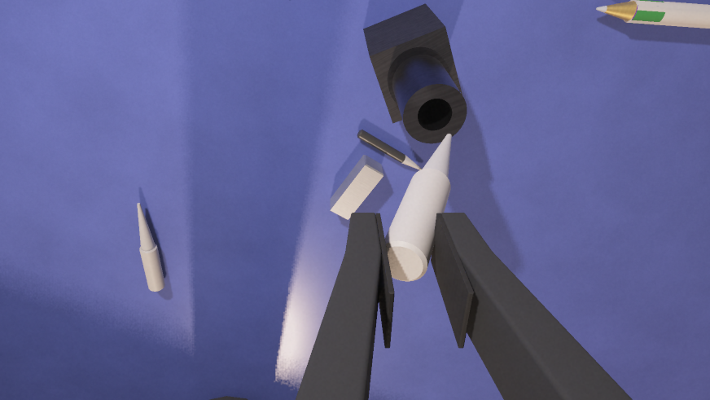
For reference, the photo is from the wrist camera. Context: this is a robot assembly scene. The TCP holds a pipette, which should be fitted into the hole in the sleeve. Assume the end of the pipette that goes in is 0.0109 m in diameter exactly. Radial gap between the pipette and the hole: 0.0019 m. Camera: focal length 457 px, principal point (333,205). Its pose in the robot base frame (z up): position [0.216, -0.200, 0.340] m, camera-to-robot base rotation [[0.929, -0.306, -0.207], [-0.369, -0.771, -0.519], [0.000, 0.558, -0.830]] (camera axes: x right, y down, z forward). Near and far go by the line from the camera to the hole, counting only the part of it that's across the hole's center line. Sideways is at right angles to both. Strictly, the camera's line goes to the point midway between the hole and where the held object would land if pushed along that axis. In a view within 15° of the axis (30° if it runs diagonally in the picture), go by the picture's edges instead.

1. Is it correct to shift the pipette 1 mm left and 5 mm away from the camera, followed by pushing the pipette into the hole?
No. That move goes the wrong way. Swing the pipette's back end 17° right and 11° away from the camera, pivoting on its leading end. Shift the pipette 1 mm left and 5 mm towards the camera. Then guide it straight in.

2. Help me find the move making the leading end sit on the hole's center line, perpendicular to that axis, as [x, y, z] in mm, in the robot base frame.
[-2.2, 5.0, 0.0]

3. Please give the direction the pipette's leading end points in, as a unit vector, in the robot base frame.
[0.32, -0.14, -0.94]

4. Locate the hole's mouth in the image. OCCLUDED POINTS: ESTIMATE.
(434,114)

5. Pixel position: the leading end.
(449,136)

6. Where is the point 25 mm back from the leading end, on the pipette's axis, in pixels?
(439,163)

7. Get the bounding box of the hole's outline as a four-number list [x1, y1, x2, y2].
[417, 98, 452, 130]

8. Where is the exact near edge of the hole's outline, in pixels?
(428,100)

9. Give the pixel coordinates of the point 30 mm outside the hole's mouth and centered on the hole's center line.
(449,146)

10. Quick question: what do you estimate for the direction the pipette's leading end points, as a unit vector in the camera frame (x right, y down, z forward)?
[0.35, -0.51, 0.78]

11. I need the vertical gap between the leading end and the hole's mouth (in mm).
13

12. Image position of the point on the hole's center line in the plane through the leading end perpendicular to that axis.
(440,127)

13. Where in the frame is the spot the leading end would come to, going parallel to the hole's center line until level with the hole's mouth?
(442,123)

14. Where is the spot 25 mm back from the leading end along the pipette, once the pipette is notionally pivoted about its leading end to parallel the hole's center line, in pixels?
(463,165)
